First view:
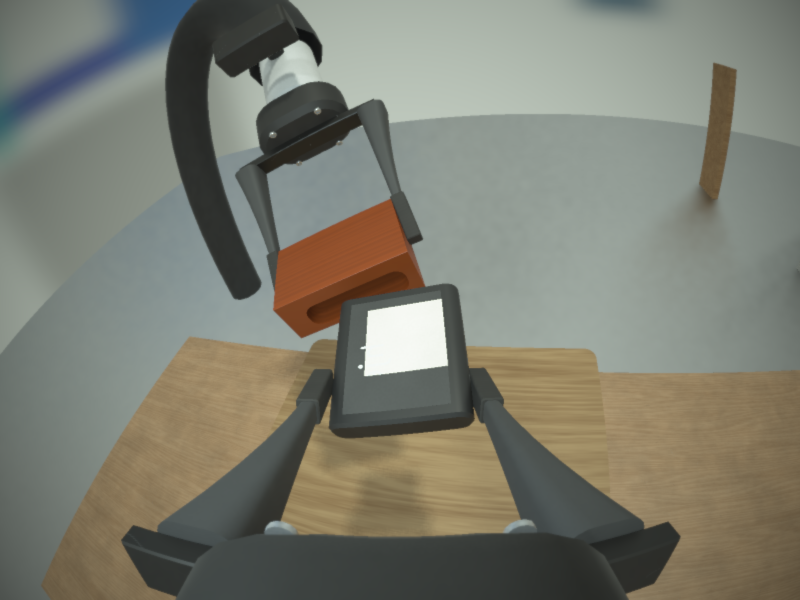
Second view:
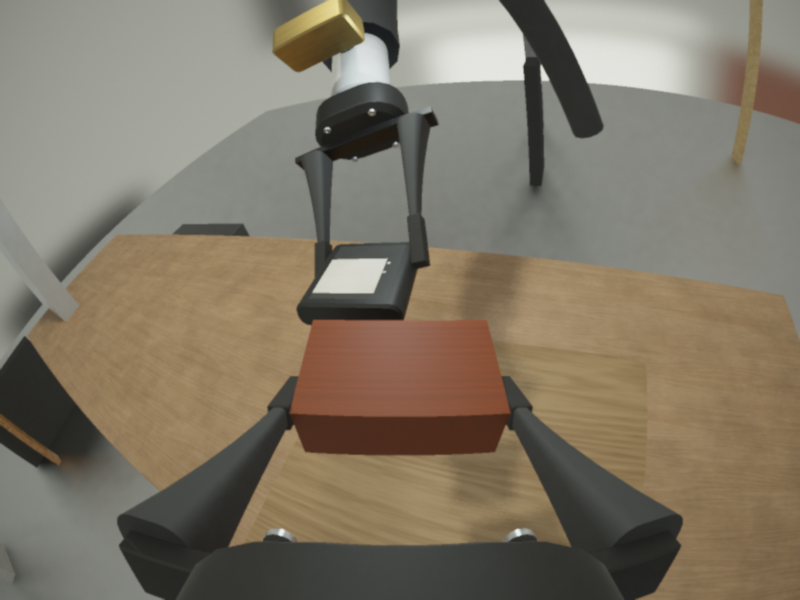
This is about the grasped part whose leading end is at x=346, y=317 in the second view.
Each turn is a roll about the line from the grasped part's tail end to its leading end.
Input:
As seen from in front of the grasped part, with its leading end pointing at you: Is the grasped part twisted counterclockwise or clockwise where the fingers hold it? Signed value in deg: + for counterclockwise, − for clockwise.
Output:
-14
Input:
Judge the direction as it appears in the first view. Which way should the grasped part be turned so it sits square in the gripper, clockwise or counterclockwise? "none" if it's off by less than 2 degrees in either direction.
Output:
clockwise
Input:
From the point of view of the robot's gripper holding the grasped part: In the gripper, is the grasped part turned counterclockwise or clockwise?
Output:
counterclockwise
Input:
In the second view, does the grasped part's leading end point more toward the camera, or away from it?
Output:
toward
